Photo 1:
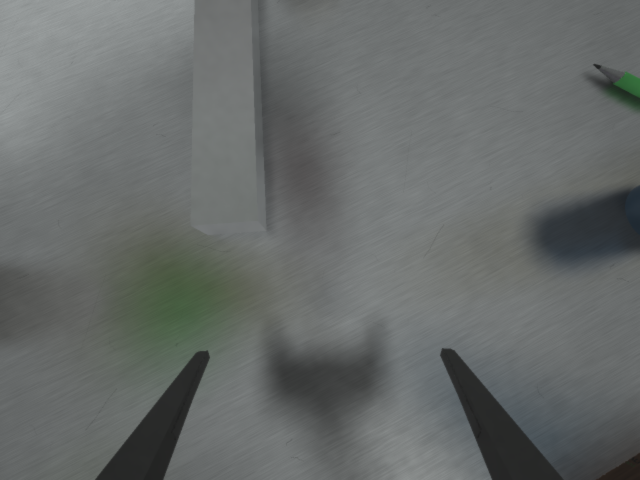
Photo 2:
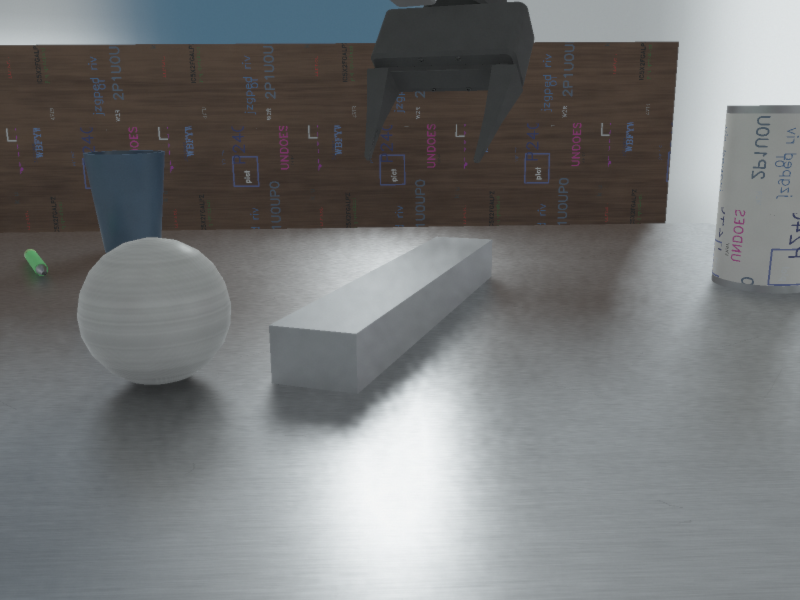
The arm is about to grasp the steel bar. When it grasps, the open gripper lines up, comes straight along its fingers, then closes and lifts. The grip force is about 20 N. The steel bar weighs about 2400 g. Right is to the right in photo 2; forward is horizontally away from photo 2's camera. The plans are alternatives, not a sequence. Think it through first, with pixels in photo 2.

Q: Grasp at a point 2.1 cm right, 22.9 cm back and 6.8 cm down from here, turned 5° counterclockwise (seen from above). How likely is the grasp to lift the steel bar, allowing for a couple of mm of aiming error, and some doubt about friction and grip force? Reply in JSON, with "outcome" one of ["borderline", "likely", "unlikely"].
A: Open fingertips: (389, 301) and (549, 313)
Their height above the table: 1.1 cm
Way in: a finger hits the steel bar at (397, 269).
Answer: {"outcome": "unlikely"}

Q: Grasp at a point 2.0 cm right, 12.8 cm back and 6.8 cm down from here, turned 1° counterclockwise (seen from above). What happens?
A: Open fingertips: (391, 266) and (519, 275)
Their height above the table: 1.2 cm
Way in: clear.
The fingers overlap it by 2.3 cm from their tips.
Width at the pads: 4.2 cm
Once gripped, the pads press on it head-on.
Weight: about 2400 g
Center of mass: (407, 294)
That's more twist than the pads can resist.
Answer: It swings in the fingers, since they grip too far from its center of mass.
